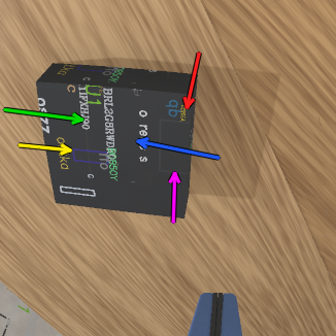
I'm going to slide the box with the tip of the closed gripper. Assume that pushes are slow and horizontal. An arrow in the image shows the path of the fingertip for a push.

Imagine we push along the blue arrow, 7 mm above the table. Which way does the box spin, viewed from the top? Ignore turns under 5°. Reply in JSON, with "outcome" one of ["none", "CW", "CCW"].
{"outcome": "none"}
